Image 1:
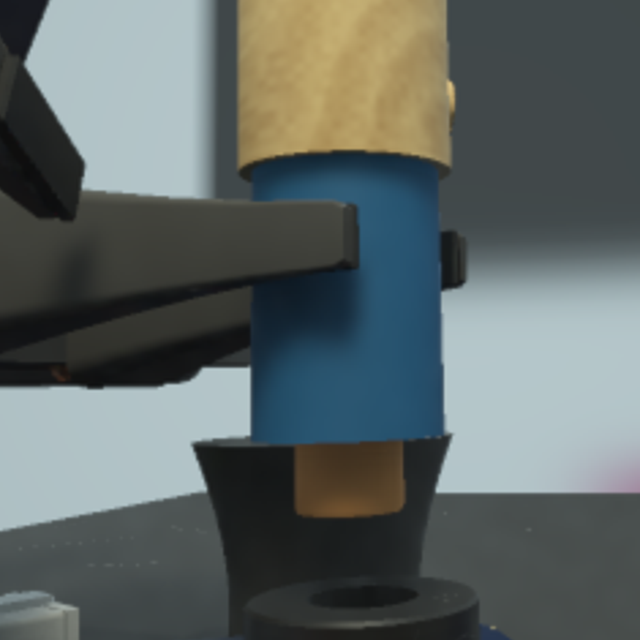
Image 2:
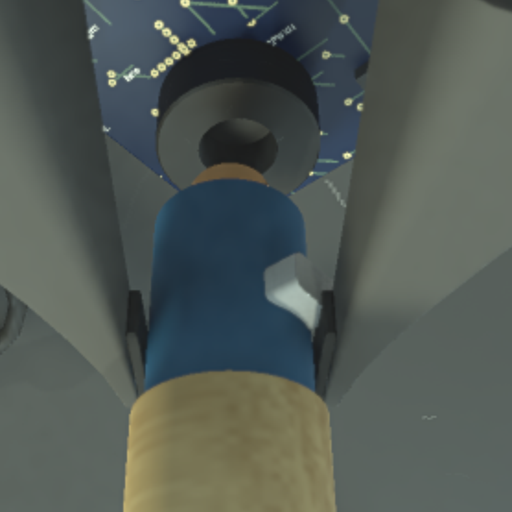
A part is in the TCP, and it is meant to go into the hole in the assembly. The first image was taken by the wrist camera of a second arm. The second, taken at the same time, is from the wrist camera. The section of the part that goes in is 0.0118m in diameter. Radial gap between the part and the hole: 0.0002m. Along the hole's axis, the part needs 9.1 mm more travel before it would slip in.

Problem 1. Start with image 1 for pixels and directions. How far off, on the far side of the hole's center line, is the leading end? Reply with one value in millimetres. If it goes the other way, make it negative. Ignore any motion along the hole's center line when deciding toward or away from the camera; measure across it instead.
-0.7
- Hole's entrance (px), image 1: (362, 596)
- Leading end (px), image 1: (349, 510)
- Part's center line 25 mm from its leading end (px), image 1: (347, 281)
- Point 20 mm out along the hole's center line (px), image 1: (360, 408)
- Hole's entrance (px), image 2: (238, 151)
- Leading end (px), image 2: (229, 192)
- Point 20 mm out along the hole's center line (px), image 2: (238, 254)
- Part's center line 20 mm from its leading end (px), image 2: (229, 305)
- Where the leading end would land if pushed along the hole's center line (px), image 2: (230, 147)
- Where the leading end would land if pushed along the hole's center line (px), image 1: (351, 598)
